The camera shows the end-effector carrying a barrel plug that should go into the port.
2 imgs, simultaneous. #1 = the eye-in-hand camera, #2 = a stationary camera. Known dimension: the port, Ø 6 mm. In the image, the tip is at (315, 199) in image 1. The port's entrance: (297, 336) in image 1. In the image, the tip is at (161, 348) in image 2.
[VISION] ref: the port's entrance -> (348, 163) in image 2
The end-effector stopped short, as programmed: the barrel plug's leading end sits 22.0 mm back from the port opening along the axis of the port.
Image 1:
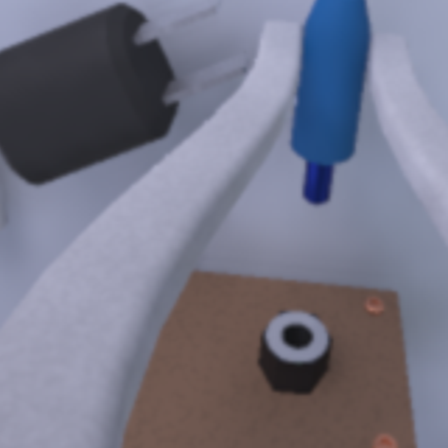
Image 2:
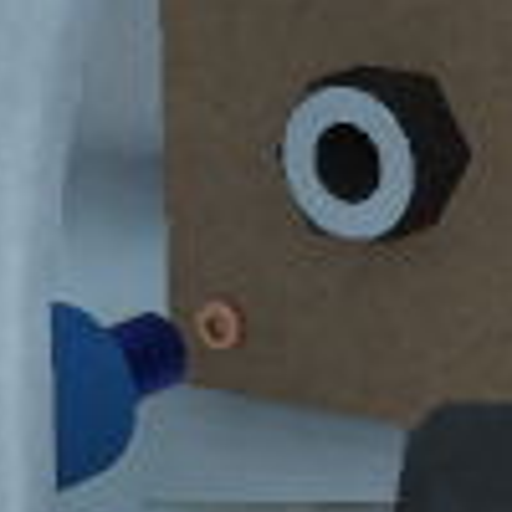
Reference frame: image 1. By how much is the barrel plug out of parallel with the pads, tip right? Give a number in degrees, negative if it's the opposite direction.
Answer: 0
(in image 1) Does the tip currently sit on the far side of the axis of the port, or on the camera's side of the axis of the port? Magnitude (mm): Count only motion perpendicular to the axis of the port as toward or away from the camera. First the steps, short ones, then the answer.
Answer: Image 1: tip at (315, 199), port at (297, 336)
Image 2: tip at (161, 348), port at (348, 163)
Let g be the gap along the axis, d the offset away from image 1's camera, and s the offset to the right in image 1
s ≈ 0.0 mm
In image 1 it looks 21.9 mm out along the axis: 0.74 g + 0.68 d = 21.9
In image 2 it looks 7.4 mm across the axis (down is positive): 0.88 d - 0.47 s = 7.4
Solving: g = 21.9 mm, d = 8.4 mm
Answer: far side, 8.4 mm
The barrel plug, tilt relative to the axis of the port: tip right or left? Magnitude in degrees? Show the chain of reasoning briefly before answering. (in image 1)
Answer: Tip at (315, 199)
30 mm back along its center line: (335, 49)
If it were straight, that would be at (336, 50)
The difference has a component of 1.1 px left
At about 5.53 px/mm, that's 1.1 / 5.53 = 0.2 mm
Its tail end leans asin(0.2 / 30) = 0° that way
Answer: 0 degrees
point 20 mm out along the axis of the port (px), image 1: (310, 238)
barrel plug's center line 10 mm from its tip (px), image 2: (71, 386)
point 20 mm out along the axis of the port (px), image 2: (182, 225)
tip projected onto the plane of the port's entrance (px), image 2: (343, 273)
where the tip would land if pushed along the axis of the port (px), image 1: (301, 301)
